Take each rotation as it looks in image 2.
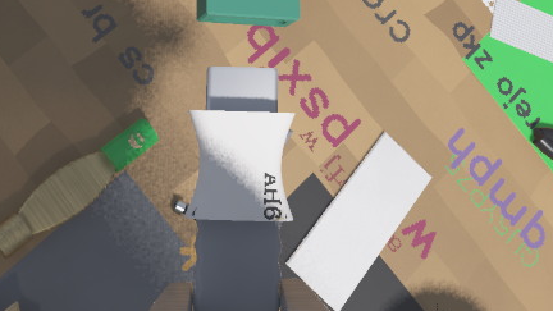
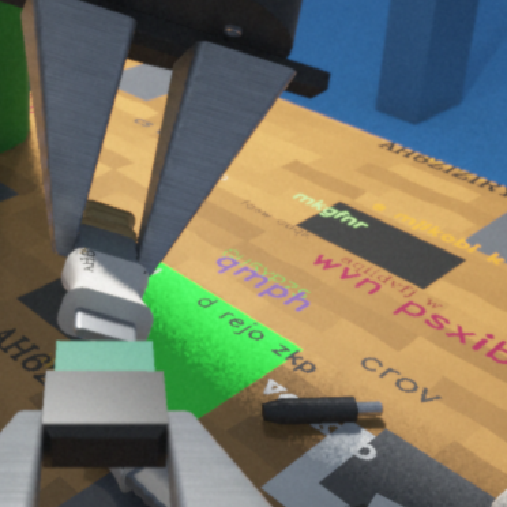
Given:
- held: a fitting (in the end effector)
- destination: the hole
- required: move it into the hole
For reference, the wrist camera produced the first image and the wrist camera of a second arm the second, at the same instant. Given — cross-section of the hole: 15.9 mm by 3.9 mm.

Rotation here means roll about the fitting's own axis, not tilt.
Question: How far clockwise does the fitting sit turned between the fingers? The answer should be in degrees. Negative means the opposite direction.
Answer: 0
